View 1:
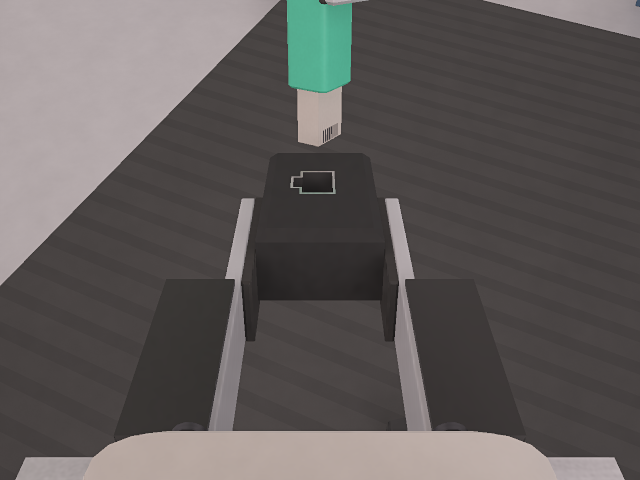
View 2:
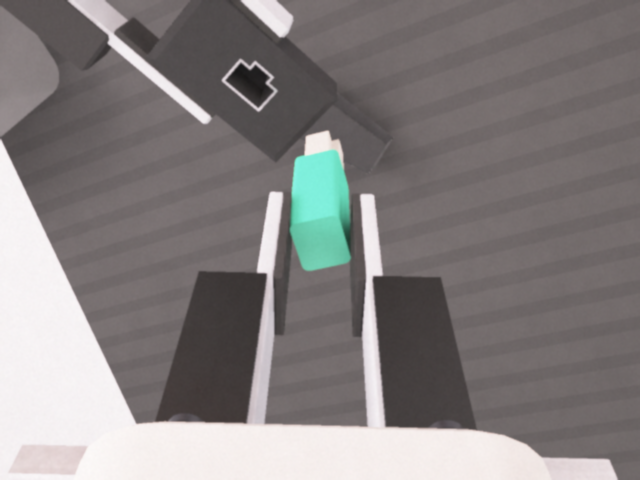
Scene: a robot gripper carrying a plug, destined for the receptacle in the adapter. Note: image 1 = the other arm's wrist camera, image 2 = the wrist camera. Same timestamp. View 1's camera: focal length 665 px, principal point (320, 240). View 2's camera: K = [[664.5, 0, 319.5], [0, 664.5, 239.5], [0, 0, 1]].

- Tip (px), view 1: (319, 138)
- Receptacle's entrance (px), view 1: (317, 182)
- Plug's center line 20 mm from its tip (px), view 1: (319, 65)
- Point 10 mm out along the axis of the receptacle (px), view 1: (317, 142)
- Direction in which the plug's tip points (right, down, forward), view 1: [0.00, 0.88, 0.48]
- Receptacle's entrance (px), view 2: (249, 85)
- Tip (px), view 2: (322, 150)
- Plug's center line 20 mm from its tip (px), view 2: (321, 183)
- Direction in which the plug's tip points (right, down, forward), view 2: [0.01, -0.54, 0.84]
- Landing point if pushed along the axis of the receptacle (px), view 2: (322, 149)
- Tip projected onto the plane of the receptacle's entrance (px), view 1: (319, 141)

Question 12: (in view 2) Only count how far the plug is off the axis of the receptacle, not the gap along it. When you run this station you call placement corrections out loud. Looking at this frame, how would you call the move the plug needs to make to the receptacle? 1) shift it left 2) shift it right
1

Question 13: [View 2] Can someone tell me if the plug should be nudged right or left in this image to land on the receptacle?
It should be nudged left.

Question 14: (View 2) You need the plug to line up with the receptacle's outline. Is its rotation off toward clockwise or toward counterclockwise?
It's off toward clockwise.

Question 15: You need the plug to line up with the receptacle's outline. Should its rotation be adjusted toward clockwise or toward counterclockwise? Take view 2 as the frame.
It should be adjusted toward counterclockwise.

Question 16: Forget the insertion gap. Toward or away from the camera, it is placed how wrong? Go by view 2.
Too far away from the camera

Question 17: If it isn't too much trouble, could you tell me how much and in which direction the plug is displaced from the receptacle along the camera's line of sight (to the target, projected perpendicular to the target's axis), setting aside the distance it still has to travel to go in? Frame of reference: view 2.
16 mm away from the camera
